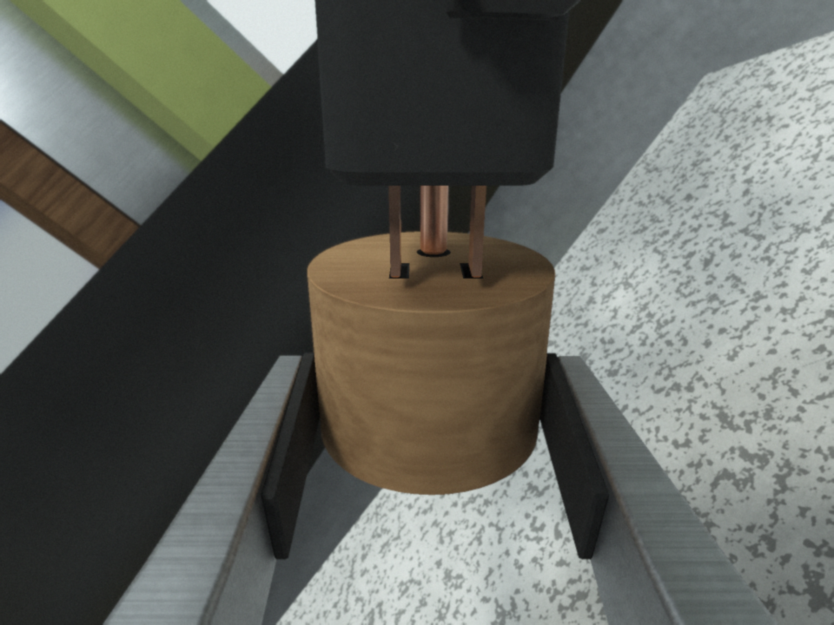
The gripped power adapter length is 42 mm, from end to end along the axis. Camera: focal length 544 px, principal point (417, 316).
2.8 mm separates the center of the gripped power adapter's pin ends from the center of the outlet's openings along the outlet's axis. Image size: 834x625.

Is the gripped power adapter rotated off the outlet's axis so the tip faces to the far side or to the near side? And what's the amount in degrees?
0°

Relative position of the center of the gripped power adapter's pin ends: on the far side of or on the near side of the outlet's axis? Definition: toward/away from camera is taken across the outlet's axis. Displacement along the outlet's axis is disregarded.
near side

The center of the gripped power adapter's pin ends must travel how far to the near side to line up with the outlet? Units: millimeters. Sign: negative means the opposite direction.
-8.6

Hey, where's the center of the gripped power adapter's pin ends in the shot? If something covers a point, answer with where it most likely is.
(434, 261)

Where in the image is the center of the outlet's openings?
(434, 261)

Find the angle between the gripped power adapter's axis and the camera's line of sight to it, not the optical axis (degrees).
72°

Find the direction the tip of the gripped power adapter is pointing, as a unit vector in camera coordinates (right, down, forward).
[0.00, 0.91, 0.41]

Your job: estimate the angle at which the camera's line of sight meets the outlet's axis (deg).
72°

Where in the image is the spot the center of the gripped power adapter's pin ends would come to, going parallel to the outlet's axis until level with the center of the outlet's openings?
(434, 277)

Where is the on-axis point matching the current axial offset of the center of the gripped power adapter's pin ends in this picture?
(434, 246)
